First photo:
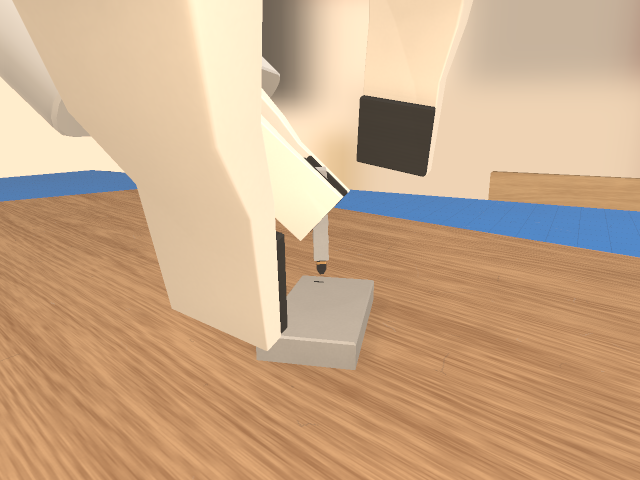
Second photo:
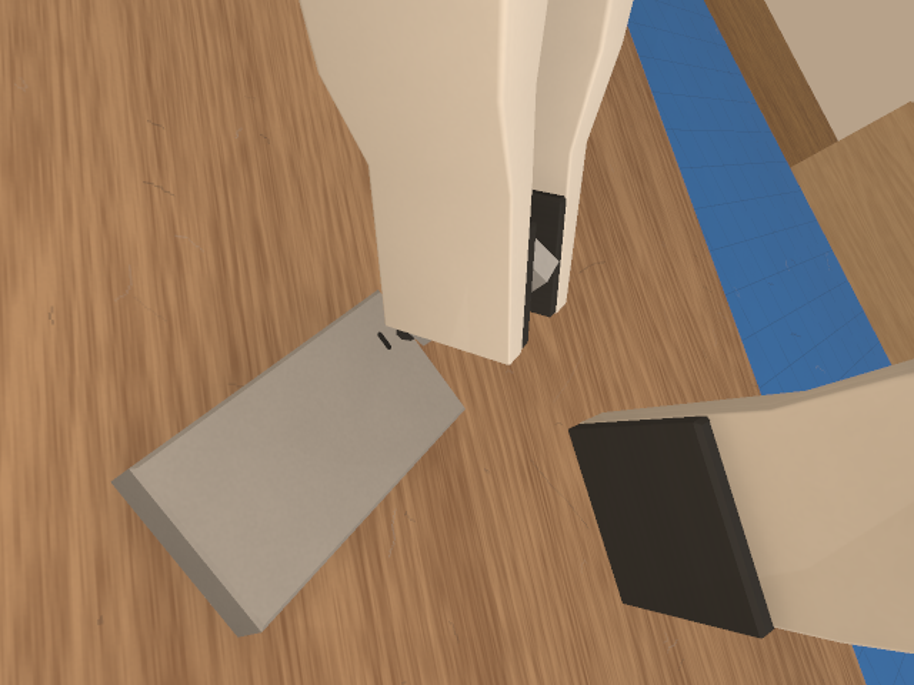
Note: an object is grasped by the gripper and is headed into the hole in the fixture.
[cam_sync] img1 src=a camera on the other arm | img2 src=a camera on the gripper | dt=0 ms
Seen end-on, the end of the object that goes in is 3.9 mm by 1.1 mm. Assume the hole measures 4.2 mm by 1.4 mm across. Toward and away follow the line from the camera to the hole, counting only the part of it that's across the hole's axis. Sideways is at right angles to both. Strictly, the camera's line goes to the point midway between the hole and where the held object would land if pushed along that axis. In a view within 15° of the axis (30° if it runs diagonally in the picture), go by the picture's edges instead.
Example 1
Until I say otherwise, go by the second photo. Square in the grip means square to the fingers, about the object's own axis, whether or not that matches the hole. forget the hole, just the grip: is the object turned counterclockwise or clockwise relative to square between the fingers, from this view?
counterclockwise
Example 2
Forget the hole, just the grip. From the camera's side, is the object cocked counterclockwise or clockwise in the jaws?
counterclockwise
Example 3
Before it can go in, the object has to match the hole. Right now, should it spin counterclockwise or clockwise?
clockwise
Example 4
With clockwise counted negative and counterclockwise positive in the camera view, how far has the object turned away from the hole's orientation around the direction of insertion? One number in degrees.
+15°
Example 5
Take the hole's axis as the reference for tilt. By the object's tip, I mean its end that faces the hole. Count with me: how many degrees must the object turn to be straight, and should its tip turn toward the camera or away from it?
13 degrees, toward the camera.
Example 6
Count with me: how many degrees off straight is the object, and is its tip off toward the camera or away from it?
13 degrees, away from the camera.
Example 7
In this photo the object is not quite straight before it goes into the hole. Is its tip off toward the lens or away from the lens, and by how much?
Away from the lens, 13°
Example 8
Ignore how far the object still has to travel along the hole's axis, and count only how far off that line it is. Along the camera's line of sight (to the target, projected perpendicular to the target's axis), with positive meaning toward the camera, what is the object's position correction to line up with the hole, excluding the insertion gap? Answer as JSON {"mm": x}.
{"mm": 1}
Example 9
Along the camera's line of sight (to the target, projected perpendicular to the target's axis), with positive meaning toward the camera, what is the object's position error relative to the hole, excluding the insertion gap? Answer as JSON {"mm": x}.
{"mm": -1}
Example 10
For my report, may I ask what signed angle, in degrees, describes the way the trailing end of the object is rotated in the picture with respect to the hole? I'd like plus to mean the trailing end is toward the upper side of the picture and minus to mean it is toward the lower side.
-2°
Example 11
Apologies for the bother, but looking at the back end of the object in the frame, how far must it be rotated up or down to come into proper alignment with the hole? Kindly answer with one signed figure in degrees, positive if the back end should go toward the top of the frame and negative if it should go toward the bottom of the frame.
+2°
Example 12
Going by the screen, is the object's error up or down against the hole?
The error is down on the screen.
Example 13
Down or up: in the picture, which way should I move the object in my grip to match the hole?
up
